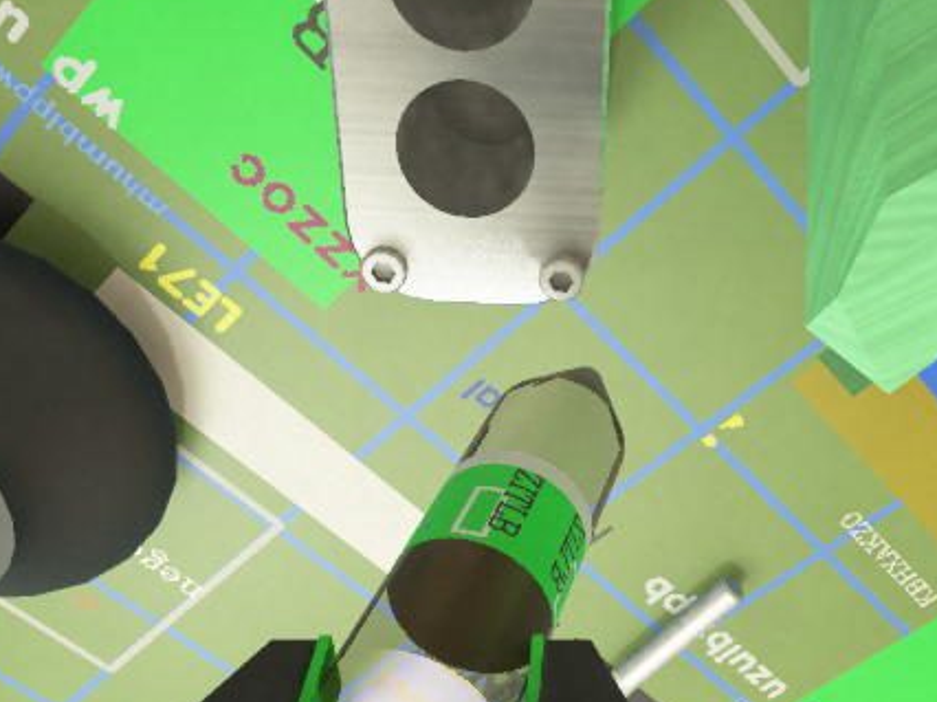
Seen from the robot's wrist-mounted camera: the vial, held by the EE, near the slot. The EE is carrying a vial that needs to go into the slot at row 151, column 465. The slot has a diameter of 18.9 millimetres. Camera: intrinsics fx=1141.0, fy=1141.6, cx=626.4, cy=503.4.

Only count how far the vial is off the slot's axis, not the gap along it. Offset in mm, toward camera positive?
-25 mm
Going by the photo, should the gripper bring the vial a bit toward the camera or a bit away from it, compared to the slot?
A bit toward the camera, 25 mm.
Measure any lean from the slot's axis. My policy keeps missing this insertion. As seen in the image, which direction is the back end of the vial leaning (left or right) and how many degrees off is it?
Left, 12 degrees
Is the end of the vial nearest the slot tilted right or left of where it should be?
right
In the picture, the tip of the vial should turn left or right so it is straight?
left
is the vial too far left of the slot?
no
